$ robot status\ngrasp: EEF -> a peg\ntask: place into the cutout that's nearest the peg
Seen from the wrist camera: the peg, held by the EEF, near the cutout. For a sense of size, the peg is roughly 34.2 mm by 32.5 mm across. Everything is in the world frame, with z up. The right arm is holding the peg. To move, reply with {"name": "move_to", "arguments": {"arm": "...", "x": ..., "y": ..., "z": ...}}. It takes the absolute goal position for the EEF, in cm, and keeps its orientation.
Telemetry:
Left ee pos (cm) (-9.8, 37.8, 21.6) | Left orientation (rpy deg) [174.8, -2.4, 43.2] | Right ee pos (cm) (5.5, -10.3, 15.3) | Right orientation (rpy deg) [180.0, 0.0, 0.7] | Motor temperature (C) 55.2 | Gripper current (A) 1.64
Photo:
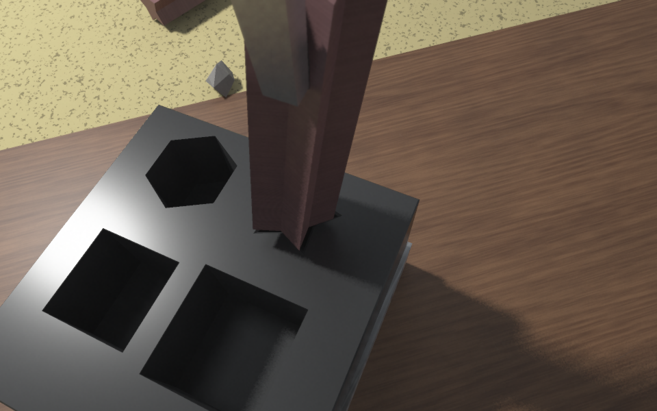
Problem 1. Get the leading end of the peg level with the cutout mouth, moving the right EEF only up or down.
{"name": "move_to", "arguments": {"arm": "right", "x": 5.5, "y": -10.3, "z": 14.6}}
